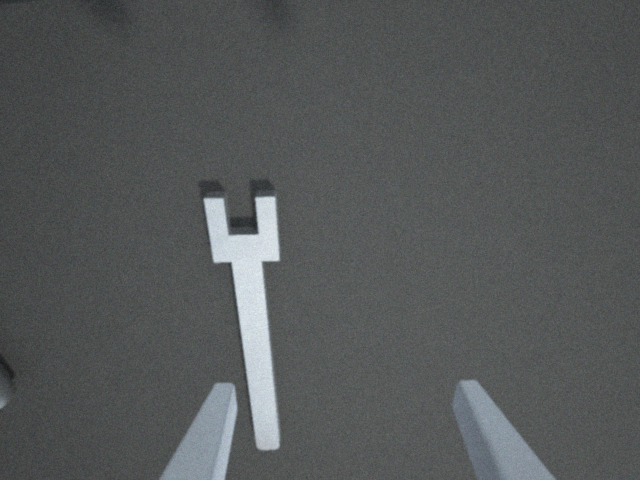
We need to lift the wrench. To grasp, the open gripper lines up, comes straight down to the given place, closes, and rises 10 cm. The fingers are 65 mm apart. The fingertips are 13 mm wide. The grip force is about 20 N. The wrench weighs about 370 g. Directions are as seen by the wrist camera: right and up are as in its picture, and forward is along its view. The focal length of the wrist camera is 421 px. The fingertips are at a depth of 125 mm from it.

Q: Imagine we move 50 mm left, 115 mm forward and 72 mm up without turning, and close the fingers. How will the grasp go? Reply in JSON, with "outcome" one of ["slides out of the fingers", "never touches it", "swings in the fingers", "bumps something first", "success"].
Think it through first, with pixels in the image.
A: Open fingertips: (188, 194) and (302, 194)
Their height above the table: 6 mm
Way in: clear.
The fingers overlap it by 4 mm from their tips.
Width at the pads: 39 mm
Once gripped, the pads press on it head-on.
Weight: about 370 g
Center of mass: (256, 329), 96 mm horizontally from the middle of where it's gripped
That's more twist than the pads can resist.
Answer: {"outcome": "swings in the fingers"}
